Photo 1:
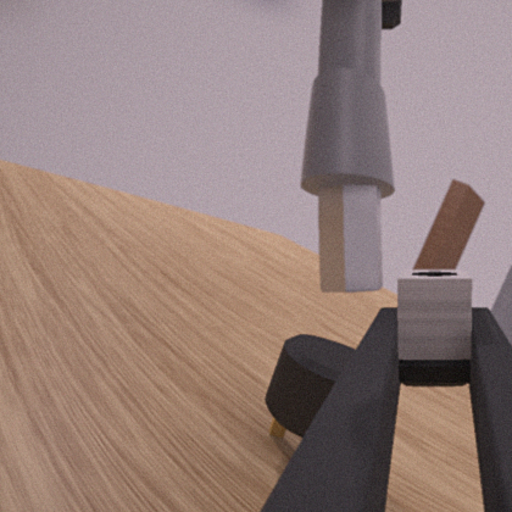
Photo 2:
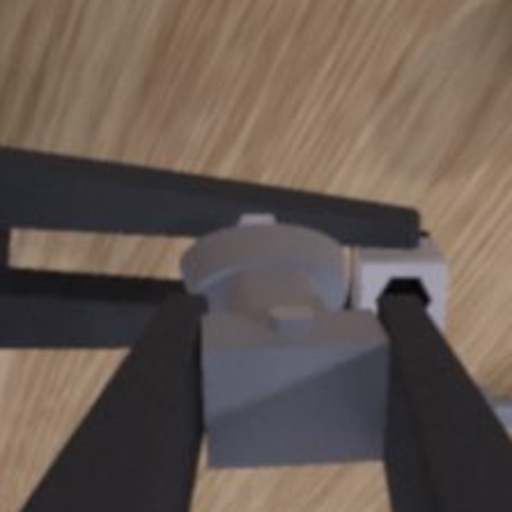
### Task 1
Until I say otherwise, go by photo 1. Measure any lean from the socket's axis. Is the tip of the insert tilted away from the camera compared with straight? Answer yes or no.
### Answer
no
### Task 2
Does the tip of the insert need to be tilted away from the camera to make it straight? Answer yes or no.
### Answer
yes
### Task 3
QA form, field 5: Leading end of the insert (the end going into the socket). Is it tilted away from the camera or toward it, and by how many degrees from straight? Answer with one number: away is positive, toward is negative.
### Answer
-4°
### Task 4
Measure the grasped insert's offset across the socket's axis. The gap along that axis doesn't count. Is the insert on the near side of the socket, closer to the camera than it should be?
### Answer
Yes
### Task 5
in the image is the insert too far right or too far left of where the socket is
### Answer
too far left
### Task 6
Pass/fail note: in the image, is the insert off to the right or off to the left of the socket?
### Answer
Off to the left
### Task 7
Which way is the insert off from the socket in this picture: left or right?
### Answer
left
